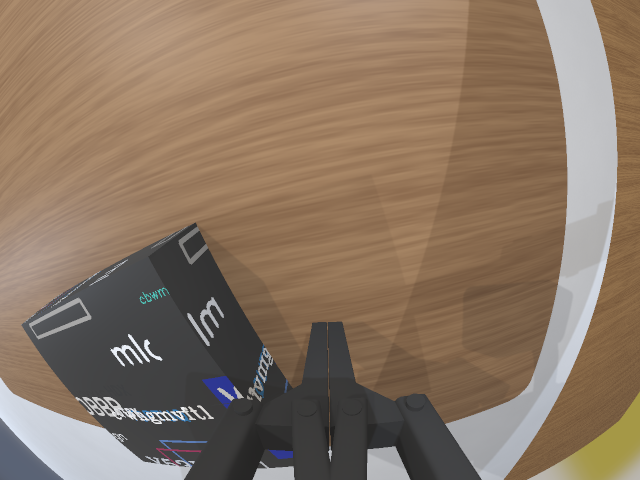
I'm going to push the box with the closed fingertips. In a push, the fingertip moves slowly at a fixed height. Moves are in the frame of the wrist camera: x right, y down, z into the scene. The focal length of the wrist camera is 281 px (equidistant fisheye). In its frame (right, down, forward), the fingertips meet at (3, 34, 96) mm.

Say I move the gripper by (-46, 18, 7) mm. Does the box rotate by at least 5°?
No
